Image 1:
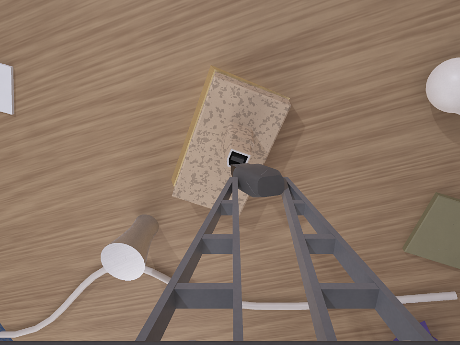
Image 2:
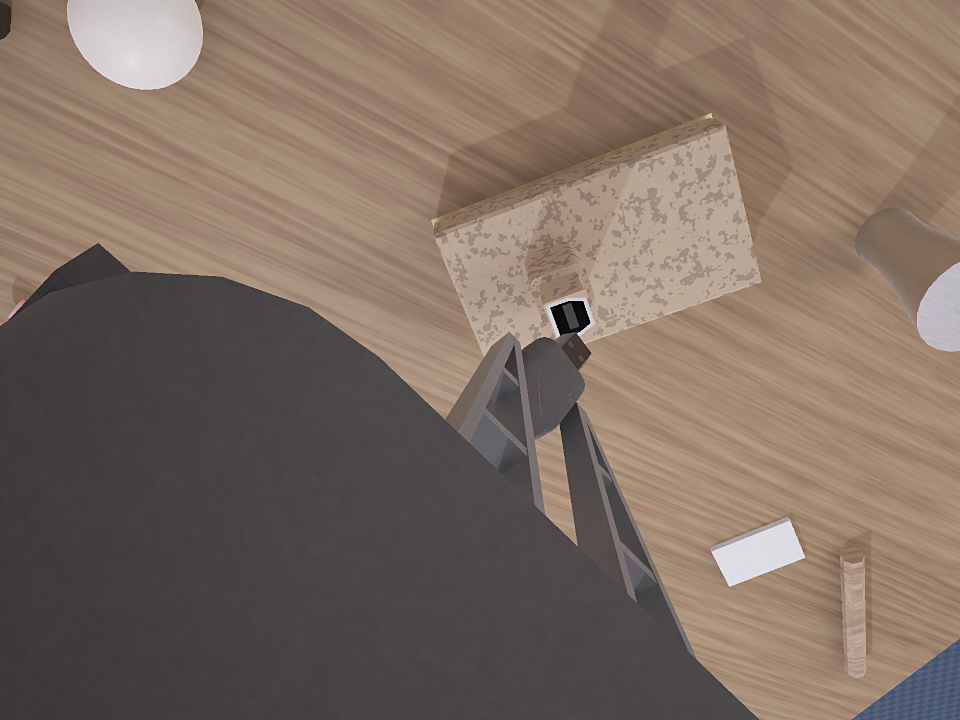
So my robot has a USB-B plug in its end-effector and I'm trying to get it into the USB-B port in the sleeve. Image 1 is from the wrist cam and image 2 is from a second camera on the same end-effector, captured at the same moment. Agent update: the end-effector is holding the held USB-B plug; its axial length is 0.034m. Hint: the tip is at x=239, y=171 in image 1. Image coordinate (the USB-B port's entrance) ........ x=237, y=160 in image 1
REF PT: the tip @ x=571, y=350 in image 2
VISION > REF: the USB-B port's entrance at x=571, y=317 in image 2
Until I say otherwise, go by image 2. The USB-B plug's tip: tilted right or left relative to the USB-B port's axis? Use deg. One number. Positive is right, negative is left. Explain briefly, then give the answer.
Tip at x=571, y=350
20 mm back along its center line: x=538, y=386
If it were straight, that would be at x=585, y=395
The difference has a component of 41.6 px left
At about 5.27 px/mm, that's 41.6 / 5.27 = 7.9 mm
Its rear end leans asin(7.9 / 20) = 23° that way, so its tip points right
Answer: 23
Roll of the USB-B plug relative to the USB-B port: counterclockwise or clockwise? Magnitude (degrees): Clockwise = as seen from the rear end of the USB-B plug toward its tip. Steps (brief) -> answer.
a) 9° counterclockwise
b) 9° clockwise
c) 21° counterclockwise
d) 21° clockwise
Across its tip, its midline runs from x=560, y=335 to x=582, y=365
Matched to the USB-B port, that would run from x=565, y=333 to x=576, y=368
So it's rolled about 21° counterclockwise
Answer: c
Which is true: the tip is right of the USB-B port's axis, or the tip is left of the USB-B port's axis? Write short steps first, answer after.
Tip at x=571, y=350, USB-B port at x=571, y=317
Gap along the axis ≈ 16.5 mm
Pushed straight in, it lands at x=561, y=321
Its miss has a component of 10.0 px left
Scale that way ≈ 4.31 px/mm
Offset = 10.0 / 4.31 = 2.3 mm
Answer: left
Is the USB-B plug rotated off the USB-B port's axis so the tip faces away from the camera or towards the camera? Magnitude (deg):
away, 12°
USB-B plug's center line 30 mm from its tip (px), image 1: x=266, y=184
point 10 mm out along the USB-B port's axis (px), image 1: x=237, y=169
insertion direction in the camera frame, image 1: [0.01, -0.45, 0.89]
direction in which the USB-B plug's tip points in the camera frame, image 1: [-0.32, -0.14, 0.94]
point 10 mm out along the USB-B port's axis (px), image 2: x=577, y=334
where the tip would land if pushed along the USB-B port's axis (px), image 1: x=238, y=156
